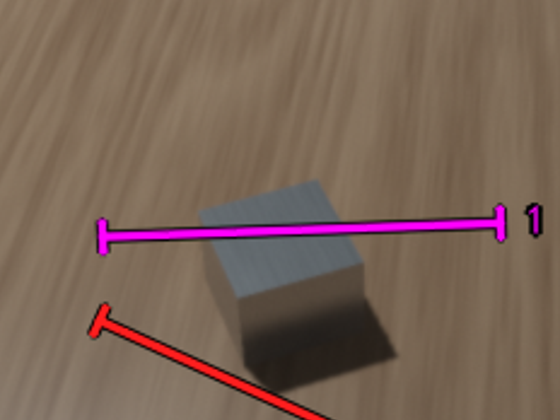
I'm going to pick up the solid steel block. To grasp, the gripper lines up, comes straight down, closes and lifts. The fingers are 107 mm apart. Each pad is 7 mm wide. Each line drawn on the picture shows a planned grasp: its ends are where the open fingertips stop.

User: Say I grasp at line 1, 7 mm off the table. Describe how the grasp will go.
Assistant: It slips out as the fingers close.
